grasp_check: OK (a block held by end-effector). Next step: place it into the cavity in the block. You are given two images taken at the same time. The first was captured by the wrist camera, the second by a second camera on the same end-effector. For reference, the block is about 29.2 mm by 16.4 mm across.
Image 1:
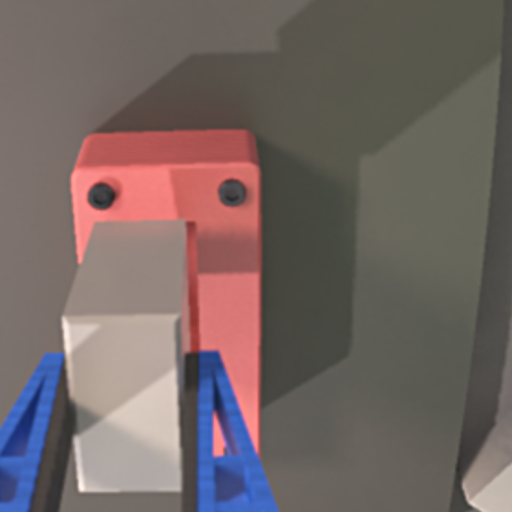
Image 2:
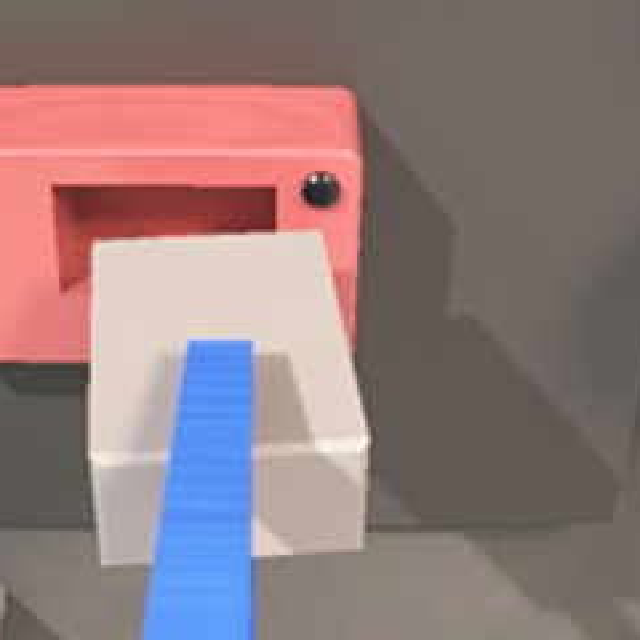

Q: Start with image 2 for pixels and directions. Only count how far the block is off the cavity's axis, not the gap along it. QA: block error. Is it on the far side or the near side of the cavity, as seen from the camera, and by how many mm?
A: Near side, 1.5 mm
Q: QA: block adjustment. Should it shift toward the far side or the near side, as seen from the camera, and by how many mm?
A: Far side, 1.5 mm
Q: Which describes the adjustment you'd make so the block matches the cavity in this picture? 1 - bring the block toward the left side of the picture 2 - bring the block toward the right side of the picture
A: 1
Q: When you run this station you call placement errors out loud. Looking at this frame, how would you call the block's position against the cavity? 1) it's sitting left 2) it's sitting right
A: 2
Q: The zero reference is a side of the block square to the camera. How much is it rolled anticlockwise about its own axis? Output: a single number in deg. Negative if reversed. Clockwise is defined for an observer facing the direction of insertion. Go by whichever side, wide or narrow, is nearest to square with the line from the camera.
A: -4
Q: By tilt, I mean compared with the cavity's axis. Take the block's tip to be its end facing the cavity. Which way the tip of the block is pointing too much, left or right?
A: It points too much to the left.
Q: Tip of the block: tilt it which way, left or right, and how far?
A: 6° to the right
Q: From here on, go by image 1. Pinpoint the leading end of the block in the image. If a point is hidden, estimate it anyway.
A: [144, 293]
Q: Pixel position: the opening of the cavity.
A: [152, 293]
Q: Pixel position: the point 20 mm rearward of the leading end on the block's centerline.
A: [137, 340]
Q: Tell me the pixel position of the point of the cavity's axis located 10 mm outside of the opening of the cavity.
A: [150, 318]
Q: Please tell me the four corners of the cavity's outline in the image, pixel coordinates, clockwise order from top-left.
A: [101, 223], [196, 221], [200, 358], [112, 360]
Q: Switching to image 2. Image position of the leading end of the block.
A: [207, 285]
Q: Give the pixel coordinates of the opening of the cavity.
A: [165, 241]
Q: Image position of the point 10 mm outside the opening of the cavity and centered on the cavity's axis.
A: [159, 281]
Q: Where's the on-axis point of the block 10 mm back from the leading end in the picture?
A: [212, 329]
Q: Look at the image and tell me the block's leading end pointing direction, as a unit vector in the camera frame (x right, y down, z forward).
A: [-0.16, -0.60, 0.79]
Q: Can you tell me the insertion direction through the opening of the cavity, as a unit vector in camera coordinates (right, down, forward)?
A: [-0.05, -0.60, 0.80]
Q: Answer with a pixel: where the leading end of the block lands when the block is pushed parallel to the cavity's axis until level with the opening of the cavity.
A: [212, 237]
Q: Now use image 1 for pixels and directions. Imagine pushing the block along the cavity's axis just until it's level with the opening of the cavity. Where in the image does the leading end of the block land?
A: [147, 264]
